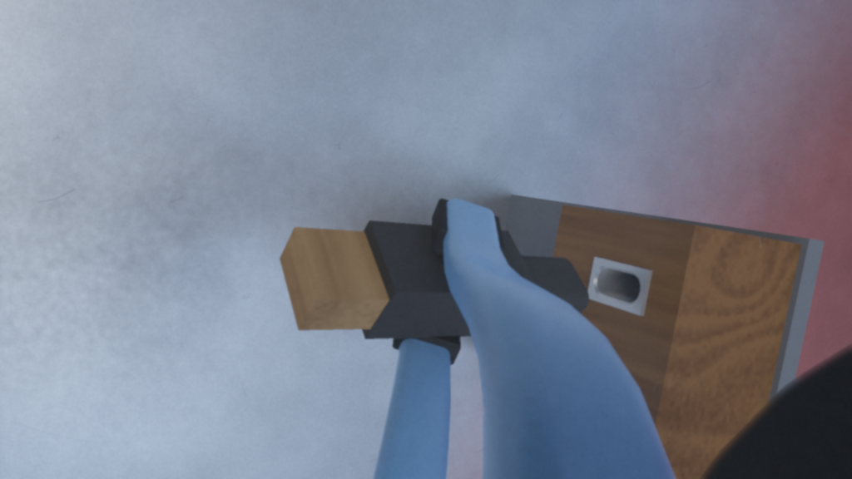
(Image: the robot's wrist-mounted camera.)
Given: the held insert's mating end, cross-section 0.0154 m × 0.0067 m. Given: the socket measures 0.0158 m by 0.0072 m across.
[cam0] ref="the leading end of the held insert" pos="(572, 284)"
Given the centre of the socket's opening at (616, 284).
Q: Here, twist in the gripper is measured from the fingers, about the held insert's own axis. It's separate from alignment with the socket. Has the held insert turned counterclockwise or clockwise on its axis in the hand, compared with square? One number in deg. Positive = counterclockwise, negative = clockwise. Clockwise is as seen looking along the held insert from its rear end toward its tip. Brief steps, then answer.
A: Across its tip, its midline runs from (559, 262) to (585, 308)
Square in the fingers, that would run from (555, 268) to (589, 302)
So it's rolled about 16° clockwise
Answer: -16
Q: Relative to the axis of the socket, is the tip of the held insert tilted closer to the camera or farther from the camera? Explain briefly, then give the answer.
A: If it were straight, the held insert would be seen about 51° from end-on
It's seen about 45° from end-on
Its rear end leans 51 - 45 = 6° closer to the camera, so its tip points farther from the camera
Answer: farther
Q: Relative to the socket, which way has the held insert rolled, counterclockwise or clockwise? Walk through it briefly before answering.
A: Across its tip, its midline runs from (559, 262) to (585, 308)
Matched to the socket, that would run from (552, 278) to (593, 290)
So it's rolled about 40° clockwise
Answer: clockwise
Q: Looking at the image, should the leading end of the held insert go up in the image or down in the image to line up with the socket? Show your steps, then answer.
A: Tip at (572, 284), socket at (616, 284)
Gap along the axis ≈ 12.7 mm
Pushed straight in, it lands at (611, 289)
Its miss has a component of 4.9 px down in the image
Scale that way ≈ 3.92 px/mm
Offset = 4.9 / 3.92 = 1.3 mm
Answer: up
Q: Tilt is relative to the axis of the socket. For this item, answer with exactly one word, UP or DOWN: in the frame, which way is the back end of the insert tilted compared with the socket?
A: DOWN
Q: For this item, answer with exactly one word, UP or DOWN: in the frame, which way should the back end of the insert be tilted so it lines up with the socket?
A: UP
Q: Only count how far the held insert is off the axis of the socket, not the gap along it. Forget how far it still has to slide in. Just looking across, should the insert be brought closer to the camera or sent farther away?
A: closer
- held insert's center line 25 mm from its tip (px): (492, 282)
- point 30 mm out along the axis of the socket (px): (519, 273)
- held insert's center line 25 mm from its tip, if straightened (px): (486, 275)
